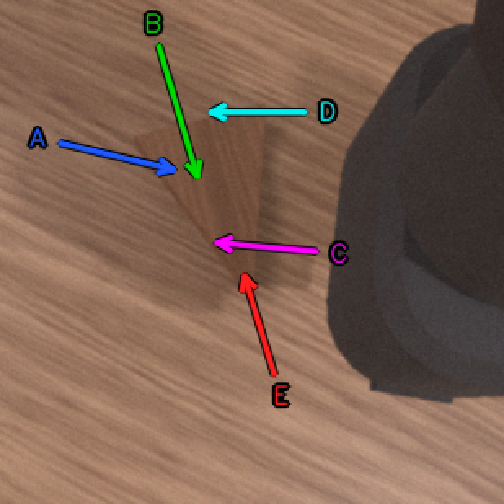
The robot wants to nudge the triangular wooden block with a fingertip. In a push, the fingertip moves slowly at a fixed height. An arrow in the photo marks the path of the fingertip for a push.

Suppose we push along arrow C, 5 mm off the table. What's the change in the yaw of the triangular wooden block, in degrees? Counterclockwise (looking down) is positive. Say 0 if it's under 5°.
-32
